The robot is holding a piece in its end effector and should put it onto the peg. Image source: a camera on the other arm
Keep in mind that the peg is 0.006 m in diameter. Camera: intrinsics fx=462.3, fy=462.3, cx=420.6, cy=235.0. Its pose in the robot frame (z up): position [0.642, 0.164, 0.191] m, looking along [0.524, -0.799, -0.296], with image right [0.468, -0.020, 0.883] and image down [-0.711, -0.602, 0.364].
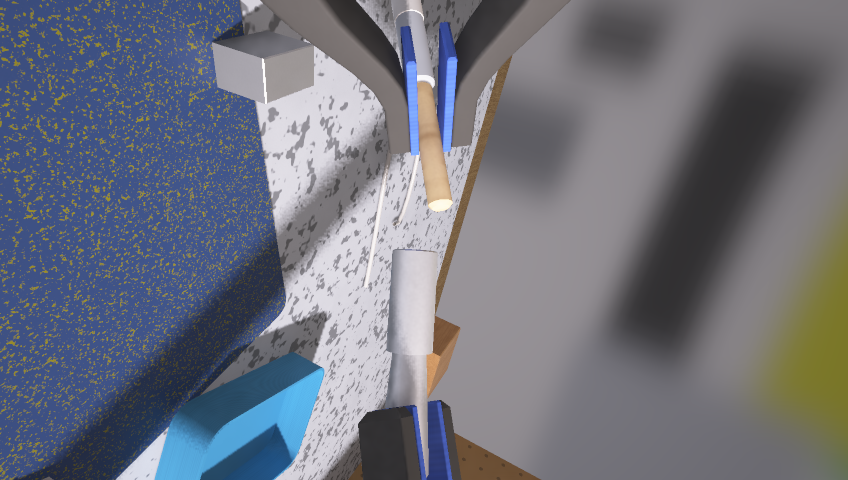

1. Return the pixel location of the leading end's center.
(415, 250)
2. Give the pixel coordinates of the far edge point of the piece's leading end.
(417, 252)
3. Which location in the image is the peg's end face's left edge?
(432, 209)
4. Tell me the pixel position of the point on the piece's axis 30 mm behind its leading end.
(407, 383)
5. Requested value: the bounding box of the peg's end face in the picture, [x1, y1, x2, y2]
[432, 204, 449, 211]
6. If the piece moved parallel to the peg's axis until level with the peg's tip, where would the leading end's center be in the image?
(409, 210)
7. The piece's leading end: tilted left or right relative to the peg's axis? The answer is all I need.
right
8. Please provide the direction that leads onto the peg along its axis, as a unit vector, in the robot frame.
[0.77, 0.31, -0.56]
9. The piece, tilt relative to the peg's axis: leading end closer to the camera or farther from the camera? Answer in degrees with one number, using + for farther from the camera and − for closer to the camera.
-13
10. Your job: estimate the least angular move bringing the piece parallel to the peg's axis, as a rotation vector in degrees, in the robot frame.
[-11, 10, -9]
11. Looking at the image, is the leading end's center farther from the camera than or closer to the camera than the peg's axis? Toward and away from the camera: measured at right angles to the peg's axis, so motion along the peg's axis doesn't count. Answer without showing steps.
closer
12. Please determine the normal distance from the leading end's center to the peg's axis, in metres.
0.008 m
